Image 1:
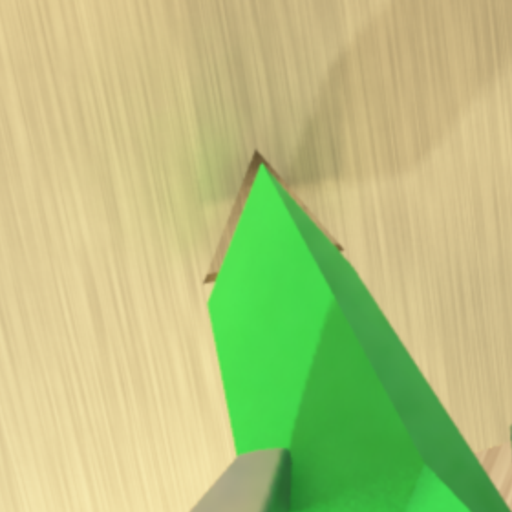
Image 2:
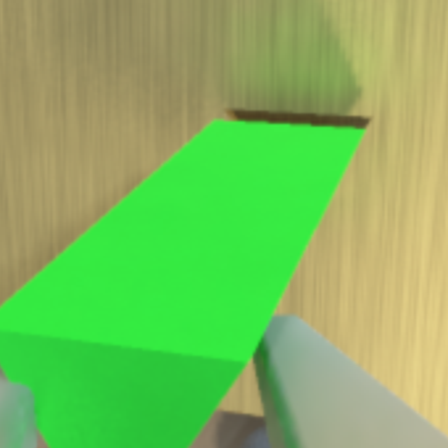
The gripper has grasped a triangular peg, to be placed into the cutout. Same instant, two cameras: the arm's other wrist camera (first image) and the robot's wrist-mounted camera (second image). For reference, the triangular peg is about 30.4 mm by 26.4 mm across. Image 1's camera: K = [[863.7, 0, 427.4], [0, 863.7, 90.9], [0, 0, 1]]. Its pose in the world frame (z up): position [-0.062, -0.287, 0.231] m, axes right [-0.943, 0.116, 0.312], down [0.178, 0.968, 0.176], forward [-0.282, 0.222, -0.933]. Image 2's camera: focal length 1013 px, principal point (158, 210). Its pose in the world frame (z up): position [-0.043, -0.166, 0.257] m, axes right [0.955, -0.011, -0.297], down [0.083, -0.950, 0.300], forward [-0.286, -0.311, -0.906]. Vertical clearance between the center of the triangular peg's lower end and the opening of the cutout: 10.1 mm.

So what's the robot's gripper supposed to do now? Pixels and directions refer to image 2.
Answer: It's lined up and straight, so push it straight in.
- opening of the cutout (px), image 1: (269, 228)
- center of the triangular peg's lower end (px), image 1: (275, 245)
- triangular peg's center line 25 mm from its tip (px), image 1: (296, 293)
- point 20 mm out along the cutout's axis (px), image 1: (283, 262)
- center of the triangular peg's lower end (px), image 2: (287, 167)
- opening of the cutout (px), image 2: (295, 154)
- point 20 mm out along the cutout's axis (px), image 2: (277, 180)
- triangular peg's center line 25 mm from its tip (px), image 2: (261, 203)
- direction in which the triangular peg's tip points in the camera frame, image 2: [0.30, -0.30, 0.90]
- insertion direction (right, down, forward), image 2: [0.30, -0.30, 0.91]
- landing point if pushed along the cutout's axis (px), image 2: (296, 154)
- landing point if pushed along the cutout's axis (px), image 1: (268, 228)
